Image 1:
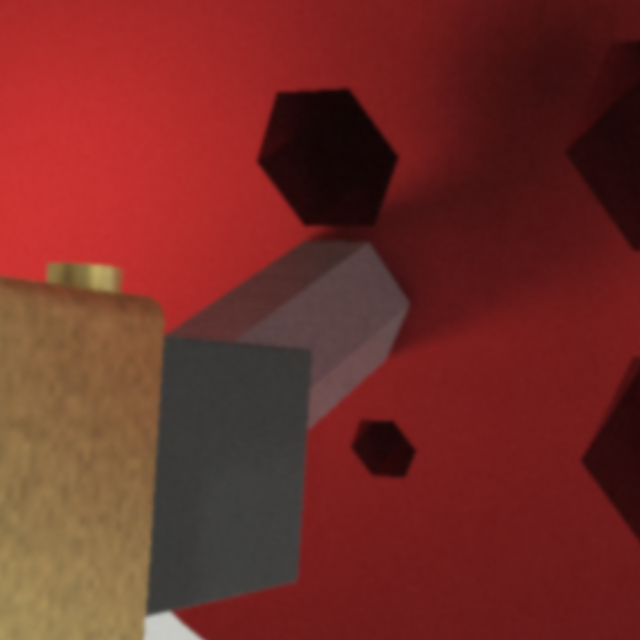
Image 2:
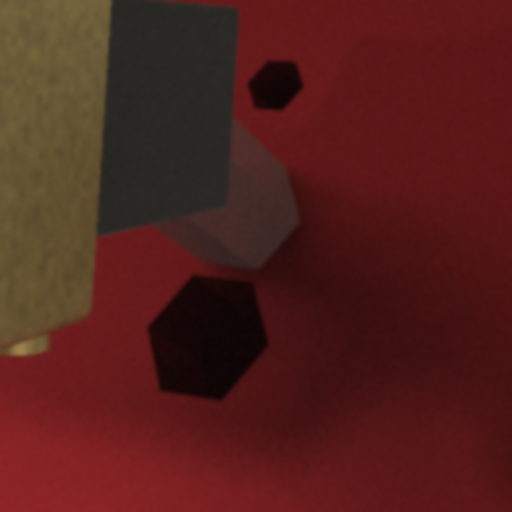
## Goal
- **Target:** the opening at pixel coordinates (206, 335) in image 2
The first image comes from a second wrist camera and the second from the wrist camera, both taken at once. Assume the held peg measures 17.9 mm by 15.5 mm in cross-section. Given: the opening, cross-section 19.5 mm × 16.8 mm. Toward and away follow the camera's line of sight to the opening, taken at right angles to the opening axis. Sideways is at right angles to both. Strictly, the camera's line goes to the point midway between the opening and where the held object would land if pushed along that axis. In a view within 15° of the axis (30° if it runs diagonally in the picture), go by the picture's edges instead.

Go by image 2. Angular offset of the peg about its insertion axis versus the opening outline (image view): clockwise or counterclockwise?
clockwise

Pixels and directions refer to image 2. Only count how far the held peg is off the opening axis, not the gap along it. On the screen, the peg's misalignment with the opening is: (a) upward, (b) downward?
(a) upward

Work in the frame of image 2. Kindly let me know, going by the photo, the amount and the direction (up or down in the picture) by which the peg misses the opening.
Up, 16.5 mm

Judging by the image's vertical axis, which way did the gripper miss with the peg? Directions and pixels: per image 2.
Up
